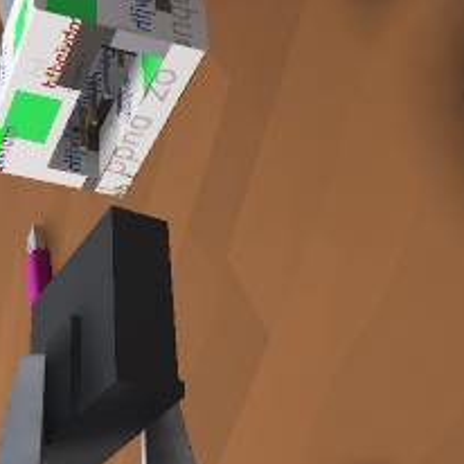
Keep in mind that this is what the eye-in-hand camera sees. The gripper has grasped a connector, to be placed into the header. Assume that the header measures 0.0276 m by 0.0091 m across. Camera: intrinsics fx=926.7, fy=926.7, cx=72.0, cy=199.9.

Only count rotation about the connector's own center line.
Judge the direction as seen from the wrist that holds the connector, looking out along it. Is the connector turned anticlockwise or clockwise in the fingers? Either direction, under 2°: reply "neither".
Clockwise
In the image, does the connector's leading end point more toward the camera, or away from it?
Away
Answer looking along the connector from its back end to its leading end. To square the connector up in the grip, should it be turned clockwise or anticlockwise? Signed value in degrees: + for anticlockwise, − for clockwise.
26
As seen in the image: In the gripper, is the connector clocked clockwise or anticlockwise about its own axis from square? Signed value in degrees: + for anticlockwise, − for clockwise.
-26
